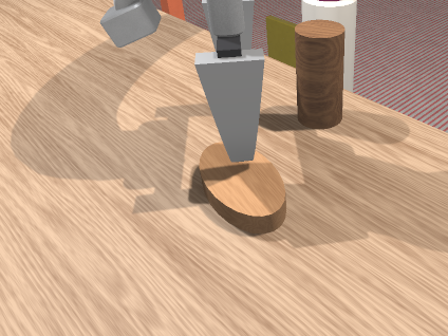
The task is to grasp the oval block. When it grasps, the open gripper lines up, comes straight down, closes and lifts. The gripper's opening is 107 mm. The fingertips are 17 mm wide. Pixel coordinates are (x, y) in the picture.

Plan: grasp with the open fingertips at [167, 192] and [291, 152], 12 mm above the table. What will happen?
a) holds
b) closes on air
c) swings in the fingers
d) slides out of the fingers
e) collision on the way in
a
